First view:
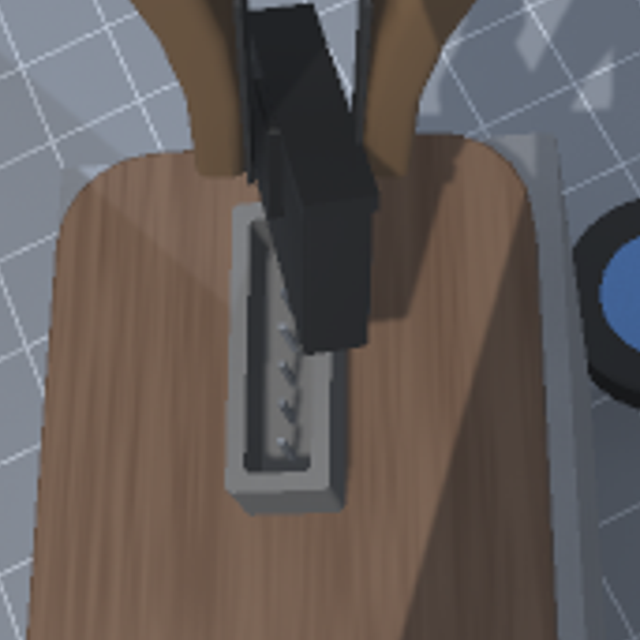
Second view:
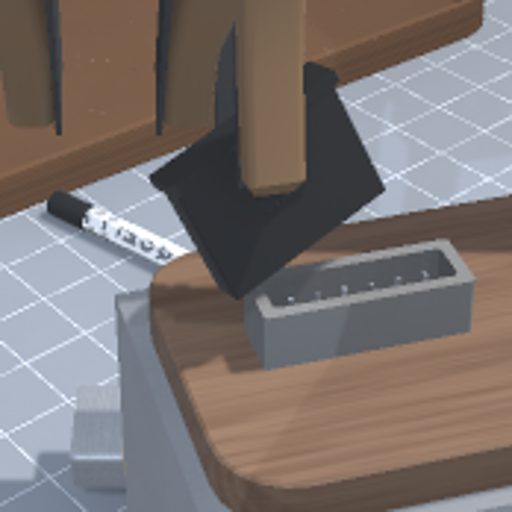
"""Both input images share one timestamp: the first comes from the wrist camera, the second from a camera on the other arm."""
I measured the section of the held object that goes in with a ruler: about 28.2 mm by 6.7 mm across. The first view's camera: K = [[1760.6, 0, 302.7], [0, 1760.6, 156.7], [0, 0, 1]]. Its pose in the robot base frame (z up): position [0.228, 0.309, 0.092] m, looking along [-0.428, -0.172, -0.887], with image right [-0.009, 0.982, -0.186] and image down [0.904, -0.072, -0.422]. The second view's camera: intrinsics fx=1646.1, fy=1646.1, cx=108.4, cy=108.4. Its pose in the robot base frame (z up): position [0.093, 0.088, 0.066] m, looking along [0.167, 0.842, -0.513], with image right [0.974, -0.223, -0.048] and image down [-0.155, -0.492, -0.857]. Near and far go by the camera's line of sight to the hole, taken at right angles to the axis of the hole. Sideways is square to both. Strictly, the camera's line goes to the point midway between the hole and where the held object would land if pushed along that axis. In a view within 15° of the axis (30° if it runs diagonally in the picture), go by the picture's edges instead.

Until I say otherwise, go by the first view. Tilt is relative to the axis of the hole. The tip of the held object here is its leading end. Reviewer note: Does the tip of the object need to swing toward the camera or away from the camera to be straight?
The tip needs to swing 16° away from the camera.
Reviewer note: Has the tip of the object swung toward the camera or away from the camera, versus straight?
The tip has swung 16° toward the camera.
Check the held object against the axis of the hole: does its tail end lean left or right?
Right
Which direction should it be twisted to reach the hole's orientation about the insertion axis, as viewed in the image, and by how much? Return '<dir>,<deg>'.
clockwise,14
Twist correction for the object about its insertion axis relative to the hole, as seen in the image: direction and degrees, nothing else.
clockwise 14°
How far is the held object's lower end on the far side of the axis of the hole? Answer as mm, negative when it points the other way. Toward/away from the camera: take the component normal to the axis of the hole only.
4.7
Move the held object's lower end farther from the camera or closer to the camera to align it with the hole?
Closer
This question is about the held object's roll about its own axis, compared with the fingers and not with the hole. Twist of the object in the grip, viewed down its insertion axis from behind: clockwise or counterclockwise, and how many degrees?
Counterclockwise 12°
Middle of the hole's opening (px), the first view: (279, 340)
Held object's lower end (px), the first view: (307, 254)
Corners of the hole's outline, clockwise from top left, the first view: (249, 219), (313, 215), (311, 471), (243, 474)
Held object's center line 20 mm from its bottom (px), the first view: (308, 108)
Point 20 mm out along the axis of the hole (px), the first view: (238, 272)
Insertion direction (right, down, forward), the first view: [0.19, 0.42, 0.89]
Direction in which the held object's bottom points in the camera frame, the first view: [0.00, 0.74, 0.67]
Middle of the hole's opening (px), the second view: (358, 277)
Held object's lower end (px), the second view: (302, 238)
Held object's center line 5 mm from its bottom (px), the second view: (288, 212)
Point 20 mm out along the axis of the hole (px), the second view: (362, 164)
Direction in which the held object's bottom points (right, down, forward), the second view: [0.46, 0.80, 0.39]
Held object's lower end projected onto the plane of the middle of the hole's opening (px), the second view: (302, 270)
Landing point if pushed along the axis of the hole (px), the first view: (317, 273)
